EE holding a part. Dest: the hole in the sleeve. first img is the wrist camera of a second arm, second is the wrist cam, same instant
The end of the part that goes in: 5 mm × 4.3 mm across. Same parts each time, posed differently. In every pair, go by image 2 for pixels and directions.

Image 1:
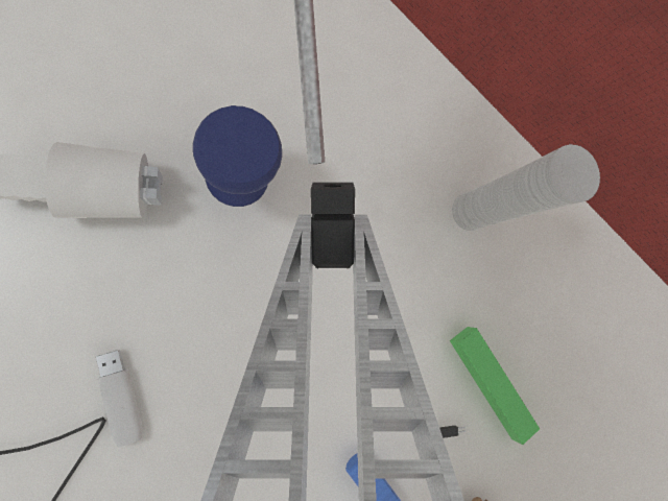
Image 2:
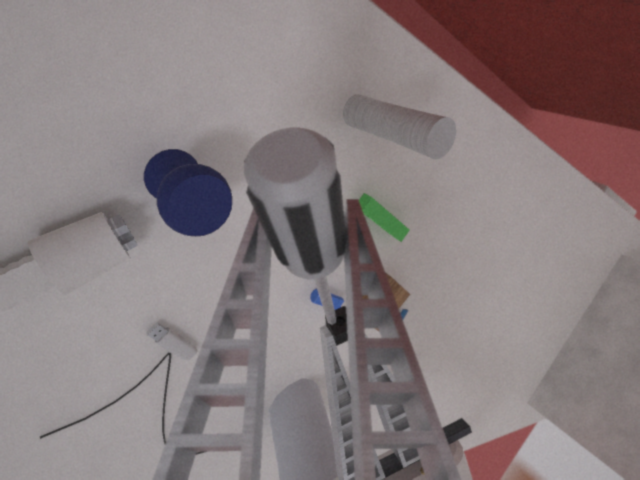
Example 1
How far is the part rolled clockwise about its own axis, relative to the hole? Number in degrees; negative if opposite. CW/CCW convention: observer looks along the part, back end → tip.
23
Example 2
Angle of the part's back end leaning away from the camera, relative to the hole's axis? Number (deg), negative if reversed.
-2
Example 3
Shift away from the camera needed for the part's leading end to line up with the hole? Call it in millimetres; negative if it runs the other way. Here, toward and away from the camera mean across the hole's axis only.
1.9
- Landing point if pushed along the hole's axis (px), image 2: (332, 323)

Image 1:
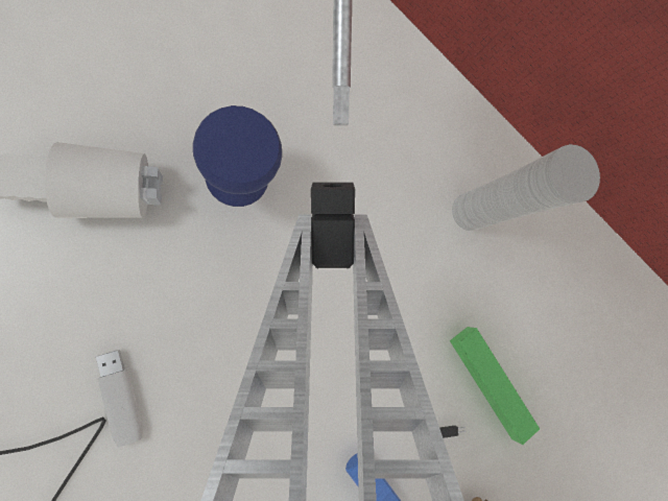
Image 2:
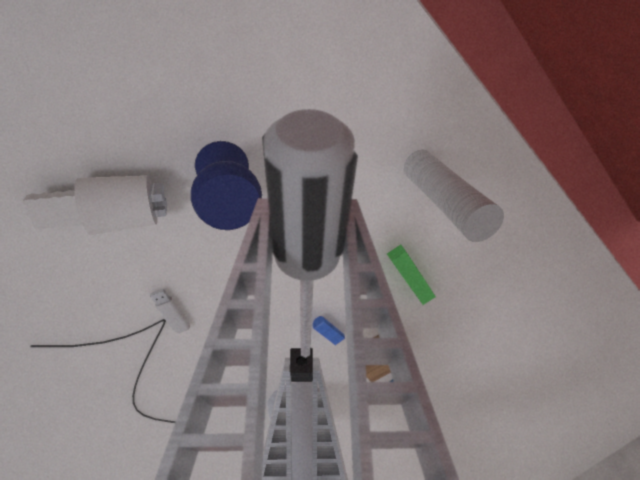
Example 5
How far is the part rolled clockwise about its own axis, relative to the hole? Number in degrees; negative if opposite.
0
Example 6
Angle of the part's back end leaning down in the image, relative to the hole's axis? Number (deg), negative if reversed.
-6
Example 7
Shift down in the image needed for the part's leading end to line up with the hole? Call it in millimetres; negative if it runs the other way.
-0.8
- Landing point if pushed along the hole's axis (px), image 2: (305, 361)

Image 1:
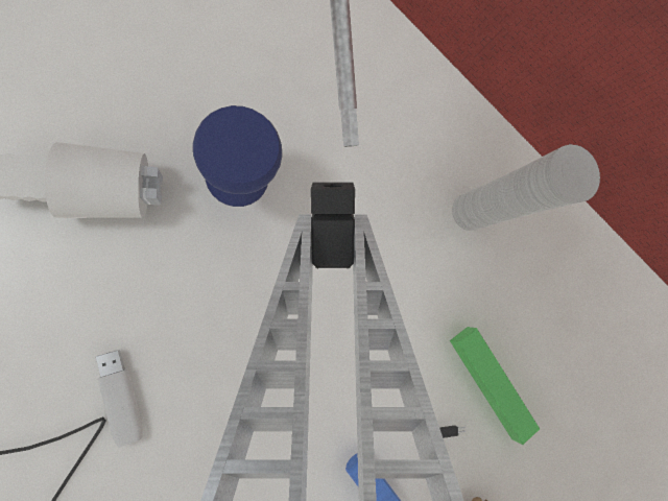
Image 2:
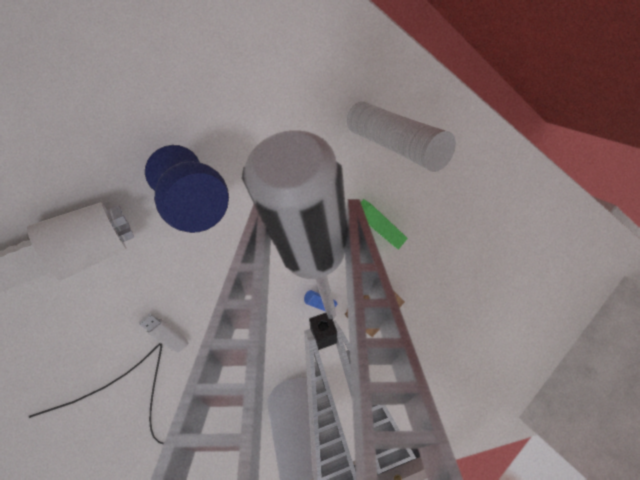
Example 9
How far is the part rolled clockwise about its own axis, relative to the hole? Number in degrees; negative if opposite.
0
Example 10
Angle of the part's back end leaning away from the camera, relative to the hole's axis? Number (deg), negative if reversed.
-3
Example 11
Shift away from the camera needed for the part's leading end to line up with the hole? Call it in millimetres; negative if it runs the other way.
-2.3
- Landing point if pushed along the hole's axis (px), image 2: (331, 321)
